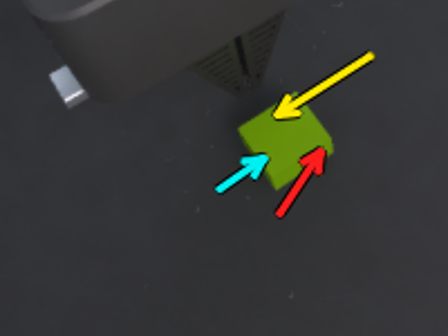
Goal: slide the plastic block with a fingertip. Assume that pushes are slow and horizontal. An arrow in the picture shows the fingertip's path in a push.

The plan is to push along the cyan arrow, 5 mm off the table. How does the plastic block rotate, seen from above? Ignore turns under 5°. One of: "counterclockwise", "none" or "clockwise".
none

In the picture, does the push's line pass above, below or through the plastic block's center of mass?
Through it

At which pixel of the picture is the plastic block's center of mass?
(286, 140)

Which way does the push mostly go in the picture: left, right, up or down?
right

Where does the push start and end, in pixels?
From (219, 189) to (263, 158)
